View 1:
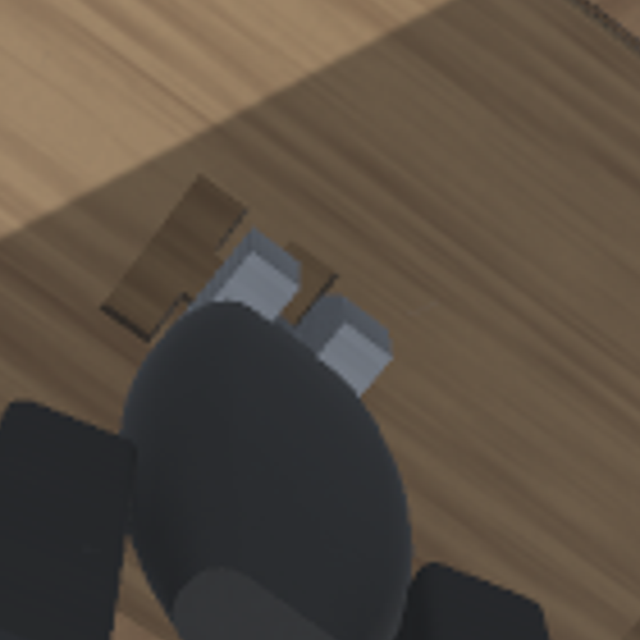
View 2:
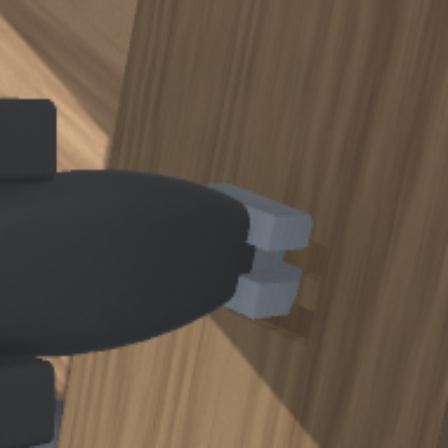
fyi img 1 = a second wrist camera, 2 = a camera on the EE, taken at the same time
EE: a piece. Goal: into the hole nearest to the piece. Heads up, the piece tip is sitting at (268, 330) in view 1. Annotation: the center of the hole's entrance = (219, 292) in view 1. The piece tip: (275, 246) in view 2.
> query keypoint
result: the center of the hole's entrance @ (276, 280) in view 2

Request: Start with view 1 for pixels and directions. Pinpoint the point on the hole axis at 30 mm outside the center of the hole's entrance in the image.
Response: (210, 405)
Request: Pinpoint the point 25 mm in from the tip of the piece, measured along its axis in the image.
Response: (267, 427)
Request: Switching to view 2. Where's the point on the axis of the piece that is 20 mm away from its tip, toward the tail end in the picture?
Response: (181, 254)
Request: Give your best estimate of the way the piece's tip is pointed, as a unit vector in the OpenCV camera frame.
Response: [0.73, 0.03, 0.68]
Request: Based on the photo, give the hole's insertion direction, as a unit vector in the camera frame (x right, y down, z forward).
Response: [0.73, 0.03, 0.68]
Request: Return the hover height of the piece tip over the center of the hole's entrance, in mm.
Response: 1
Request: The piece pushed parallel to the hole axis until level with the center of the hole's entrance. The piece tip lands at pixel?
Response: (282, 245)
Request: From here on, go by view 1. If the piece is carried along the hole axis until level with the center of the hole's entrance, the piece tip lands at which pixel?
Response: (268, 325)
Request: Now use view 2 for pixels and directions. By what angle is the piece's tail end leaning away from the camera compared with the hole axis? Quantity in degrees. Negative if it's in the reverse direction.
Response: 0
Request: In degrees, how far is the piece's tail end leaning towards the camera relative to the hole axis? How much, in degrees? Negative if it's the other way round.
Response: 0
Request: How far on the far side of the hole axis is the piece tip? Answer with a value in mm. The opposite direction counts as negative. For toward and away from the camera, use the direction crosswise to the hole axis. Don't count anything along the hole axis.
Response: -2
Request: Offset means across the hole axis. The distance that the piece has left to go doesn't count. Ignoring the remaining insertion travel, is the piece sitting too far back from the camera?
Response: No.
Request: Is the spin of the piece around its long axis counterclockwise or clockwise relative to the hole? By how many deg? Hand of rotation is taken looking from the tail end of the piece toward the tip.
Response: 1° clockwise
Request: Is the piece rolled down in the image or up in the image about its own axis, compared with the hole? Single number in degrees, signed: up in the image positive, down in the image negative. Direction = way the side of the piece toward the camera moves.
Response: -1
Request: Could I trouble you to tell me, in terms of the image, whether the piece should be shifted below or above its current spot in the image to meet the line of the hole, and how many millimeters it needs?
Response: Below, 5 mm
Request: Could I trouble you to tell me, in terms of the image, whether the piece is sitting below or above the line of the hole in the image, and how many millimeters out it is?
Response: Above, 5 mm
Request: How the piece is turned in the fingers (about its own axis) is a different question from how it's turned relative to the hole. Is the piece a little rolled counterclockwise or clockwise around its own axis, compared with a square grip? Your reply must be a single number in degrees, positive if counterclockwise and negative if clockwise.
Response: -15
